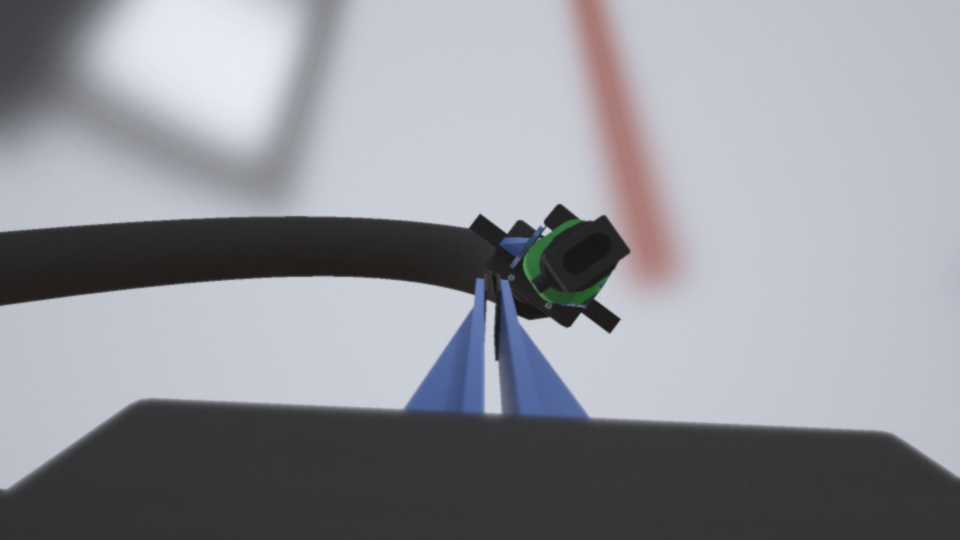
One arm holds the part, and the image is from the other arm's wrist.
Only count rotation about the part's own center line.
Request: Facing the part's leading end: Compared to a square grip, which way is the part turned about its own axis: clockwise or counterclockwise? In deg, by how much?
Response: Clockwise, 18.3 degrees

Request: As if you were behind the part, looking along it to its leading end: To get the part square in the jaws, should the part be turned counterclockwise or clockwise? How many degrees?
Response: Clockwise, 18.3 degrees

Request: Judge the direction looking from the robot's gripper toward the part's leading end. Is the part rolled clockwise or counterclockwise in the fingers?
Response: Counterclockwise
